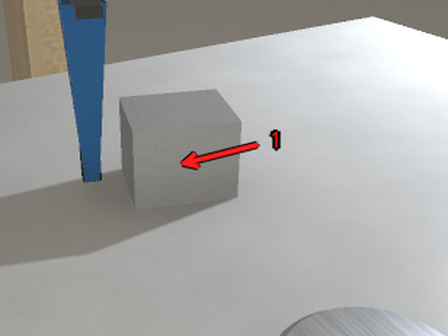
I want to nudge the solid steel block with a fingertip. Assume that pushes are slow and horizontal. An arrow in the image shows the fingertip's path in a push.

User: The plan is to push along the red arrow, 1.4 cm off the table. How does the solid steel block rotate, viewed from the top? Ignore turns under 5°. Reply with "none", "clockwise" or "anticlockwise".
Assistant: none
